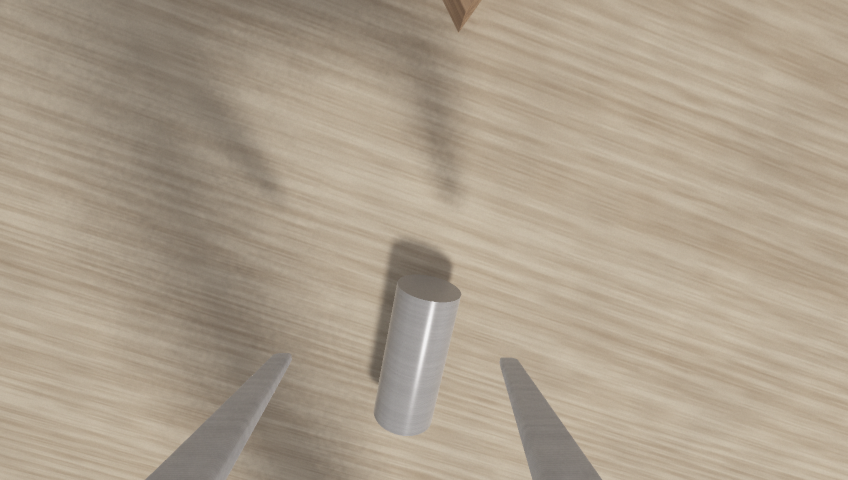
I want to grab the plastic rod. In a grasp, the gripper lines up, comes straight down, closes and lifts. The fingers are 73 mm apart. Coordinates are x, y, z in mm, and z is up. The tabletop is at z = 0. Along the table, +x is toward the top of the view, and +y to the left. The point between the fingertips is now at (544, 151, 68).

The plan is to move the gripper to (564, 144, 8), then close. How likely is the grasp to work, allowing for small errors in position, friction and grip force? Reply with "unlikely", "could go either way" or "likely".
unlikely

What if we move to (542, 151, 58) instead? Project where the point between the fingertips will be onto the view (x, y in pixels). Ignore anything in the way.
(397, 348)

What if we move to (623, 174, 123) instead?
(223, 125)
